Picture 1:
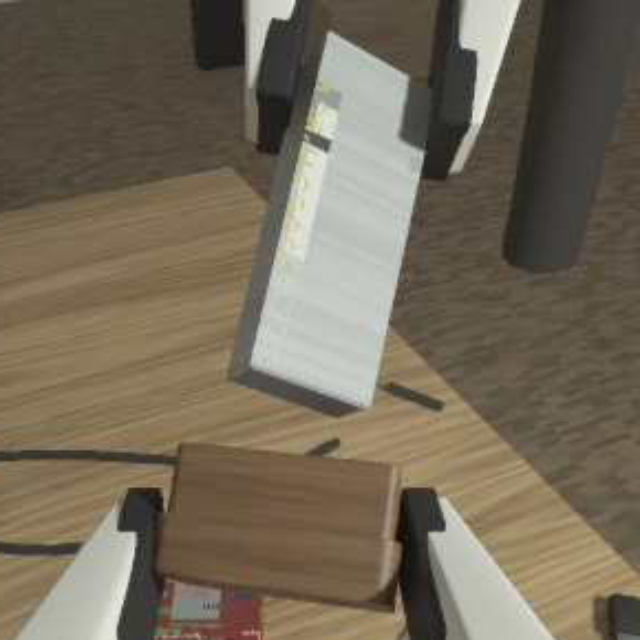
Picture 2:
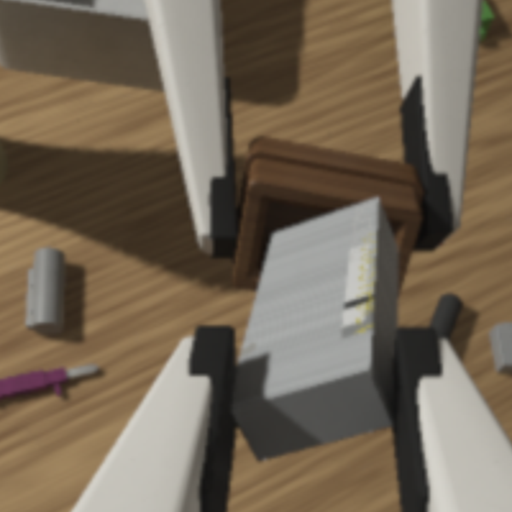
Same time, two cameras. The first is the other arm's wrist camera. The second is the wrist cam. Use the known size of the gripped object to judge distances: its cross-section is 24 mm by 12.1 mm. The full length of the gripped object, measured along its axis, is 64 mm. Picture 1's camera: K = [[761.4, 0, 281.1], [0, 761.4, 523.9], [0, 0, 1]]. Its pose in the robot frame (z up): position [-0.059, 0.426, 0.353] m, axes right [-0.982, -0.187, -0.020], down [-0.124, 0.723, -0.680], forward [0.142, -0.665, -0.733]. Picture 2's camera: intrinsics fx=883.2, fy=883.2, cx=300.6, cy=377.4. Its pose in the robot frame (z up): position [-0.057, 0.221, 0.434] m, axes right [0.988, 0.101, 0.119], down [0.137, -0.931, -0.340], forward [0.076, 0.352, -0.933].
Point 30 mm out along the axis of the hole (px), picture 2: x=325, y=318
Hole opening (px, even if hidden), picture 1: x=296, y=470
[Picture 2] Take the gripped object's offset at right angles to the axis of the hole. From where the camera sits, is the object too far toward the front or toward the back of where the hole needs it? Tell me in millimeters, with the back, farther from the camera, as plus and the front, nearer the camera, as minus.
-9.0 mm
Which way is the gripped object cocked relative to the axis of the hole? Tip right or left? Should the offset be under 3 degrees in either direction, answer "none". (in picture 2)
Right
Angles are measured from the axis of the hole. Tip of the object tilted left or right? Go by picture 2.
Right
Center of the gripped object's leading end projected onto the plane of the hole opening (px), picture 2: x=334, y=215
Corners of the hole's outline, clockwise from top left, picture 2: x=268, y=204, x=396, y=228, x=378, y=294, x=255, y=273
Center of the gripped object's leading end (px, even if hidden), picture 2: x=335, y=239
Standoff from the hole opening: 11.9 mm
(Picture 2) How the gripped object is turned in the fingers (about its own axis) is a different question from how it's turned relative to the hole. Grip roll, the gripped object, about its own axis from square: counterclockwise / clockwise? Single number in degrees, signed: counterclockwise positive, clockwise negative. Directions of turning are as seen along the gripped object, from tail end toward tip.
22
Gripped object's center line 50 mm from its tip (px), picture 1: x=353, y=145
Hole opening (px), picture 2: x=324, y=251
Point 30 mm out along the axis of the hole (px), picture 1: x=317, y=322
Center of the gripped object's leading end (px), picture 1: x=297, y=395
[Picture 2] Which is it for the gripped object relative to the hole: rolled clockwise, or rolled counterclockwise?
Counterclockwise
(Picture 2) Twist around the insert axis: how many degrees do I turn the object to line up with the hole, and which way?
33°, clockwise
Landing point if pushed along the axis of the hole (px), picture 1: x=287, y=458
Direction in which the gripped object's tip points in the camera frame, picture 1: [-0.22, 0.97, -0.12]
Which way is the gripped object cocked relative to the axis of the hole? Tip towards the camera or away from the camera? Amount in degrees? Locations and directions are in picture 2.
Away, 1 degree
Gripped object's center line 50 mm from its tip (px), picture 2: x=318, y=367
